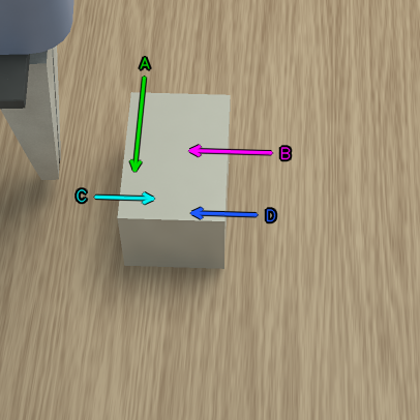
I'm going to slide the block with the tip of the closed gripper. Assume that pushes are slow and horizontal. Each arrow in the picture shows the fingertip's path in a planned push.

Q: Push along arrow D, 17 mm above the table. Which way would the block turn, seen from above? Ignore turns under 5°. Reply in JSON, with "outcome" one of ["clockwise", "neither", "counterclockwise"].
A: {"outcome": "clockwise"}
